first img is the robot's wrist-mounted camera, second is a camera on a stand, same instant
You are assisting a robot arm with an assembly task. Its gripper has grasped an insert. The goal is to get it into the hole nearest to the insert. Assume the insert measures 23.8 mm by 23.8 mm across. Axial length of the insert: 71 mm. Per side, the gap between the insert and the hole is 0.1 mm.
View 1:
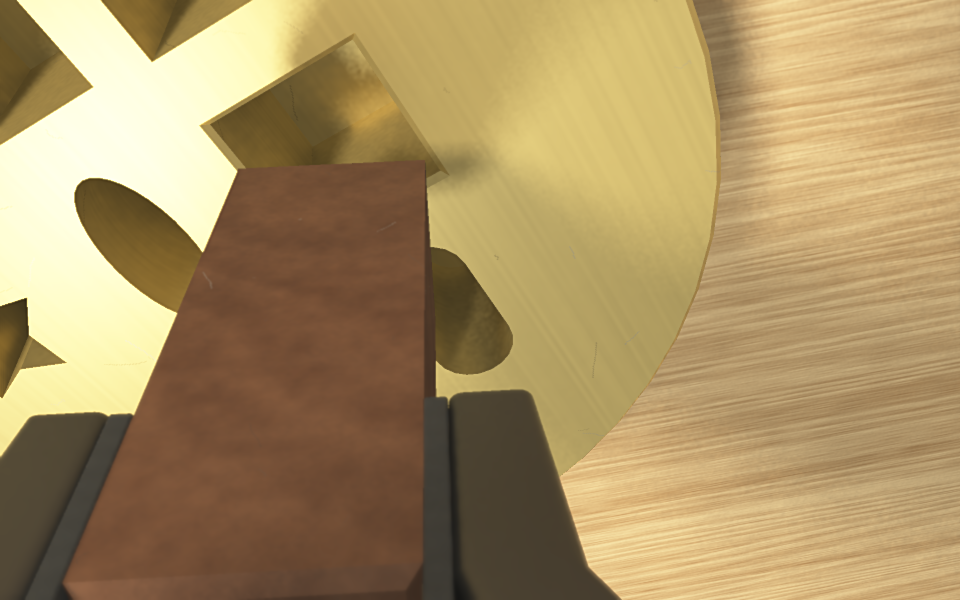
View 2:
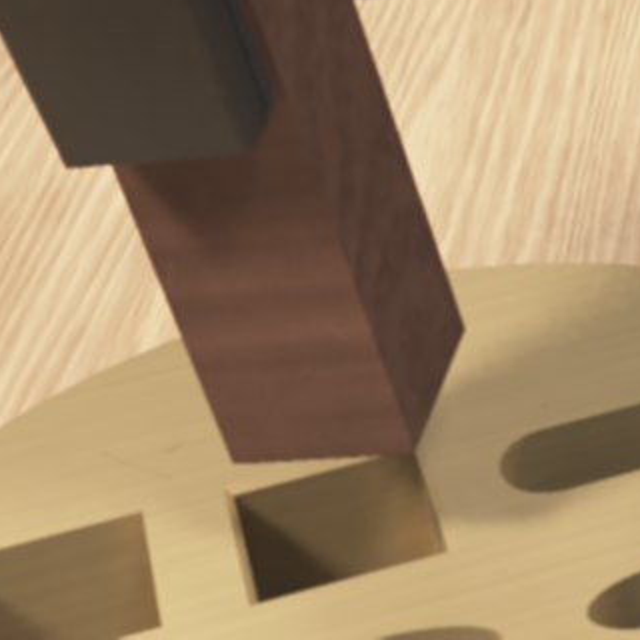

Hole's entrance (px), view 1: (328, 151)
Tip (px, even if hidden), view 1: (342, 242)
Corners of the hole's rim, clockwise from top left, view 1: (209, 127), (352, 42), (440, 173), (307, 246)
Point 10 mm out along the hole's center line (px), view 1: (327, 185)
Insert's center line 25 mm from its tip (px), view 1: (325, 346)
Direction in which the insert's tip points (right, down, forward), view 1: [-0.05, -0.52, 0.85]
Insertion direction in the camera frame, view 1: [-0.11, -0.60, 0.79]
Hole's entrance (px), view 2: (337, 517)
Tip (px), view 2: (354, 402)
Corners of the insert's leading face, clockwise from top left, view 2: (301, 354), (457, 343), (411, 454), (247, 464)
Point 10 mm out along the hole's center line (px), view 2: (323, 453)
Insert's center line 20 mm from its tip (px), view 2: (306, 273)
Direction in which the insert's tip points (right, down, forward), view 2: [0.21, 0.84, 0.51]
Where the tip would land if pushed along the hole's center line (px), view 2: (377, 511)
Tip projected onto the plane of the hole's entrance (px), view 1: (342, 180)
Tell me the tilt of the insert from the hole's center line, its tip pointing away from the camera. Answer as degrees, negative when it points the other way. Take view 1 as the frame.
5
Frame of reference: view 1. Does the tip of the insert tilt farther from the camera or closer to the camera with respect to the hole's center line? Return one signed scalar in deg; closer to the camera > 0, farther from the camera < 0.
-5
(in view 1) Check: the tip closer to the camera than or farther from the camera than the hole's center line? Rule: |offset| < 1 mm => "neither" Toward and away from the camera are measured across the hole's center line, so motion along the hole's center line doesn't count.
Farther
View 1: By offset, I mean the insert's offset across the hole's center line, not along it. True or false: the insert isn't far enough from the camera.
False
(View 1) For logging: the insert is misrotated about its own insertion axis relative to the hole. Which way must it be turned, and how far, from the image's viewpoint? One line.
counterclockwise 27 degrees
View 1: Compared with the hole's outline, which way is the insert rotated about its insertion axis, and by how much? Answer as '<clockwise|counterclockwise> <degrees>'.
clockwise 27
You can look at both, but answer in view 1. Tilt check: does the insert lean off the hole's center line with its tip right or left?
Right
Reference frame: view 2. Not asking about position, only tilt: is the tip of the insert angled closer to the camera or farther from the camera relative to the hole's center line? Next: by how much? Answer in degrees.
1° farther
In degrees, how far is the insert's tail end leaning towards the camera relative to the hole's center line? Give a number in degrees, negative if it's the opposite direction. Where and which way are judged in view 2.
1
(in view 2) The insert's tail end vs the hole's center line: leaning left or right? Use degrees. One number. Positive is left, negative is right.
7
